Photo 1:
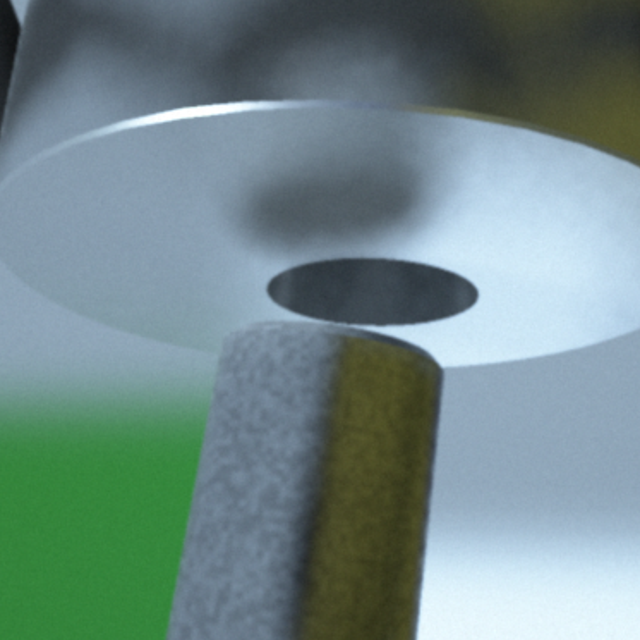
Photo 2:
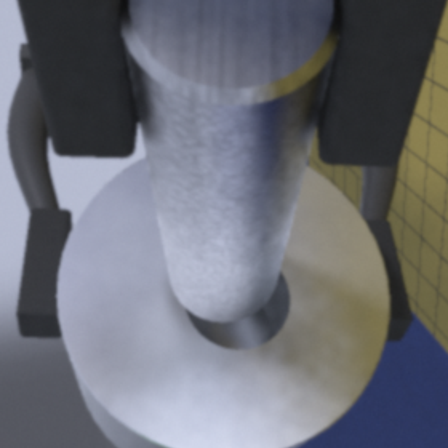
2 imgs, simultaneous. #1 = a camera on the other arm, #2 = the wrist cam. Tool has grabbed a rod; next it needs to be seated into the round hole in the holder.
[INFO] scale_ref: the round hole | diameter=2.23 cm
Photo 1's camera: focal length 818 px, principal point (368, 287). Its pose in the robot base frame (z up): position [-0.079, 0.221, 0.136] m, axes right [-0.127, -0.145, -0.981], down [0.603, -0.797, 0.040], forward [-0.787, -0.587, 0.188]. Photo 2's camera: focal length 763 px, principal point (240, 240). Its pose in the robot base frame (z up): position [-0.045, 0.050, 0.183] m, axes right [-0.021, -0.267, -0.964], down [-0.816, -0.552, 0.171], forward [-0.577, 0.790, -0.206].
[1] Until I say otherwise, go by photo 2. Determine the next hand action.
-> Swing the rod's back end 5 deg right and 4 deg farther from the camera, pivoting on its tip. Shift the rod 4.6 mm right and 2.0 mm closer to the camera. Then guide it straight in.
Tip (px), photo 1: (334, 349)
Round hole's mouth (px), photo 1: (372, 296)
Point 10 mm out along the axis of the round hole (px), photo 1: (369, 389)
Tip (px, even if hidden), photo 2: (223, 270)
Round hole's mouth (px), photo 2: (237, 297)
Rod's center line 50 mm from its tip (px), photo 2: (226, 160)
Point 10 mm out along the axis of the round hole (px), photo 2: (244, 282)
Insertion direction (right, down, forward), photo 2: [-0.13, 0.37, 0.92]
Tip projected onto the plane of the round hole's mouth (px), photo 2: (220, 281)
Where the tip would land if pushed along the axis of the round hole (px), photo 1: (337, 284)
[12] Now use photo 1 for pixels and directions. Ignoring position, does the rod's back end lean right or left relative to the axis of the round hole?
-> Left
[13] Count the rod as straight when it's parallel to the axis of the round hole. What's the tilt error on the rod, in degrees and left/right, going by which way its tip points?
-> 6° right
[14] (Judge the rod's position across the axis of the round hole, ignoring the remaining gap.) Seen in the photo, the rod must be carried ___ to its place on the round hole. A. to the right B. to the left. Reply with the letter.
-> A
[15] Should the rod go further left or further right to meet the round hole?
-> right
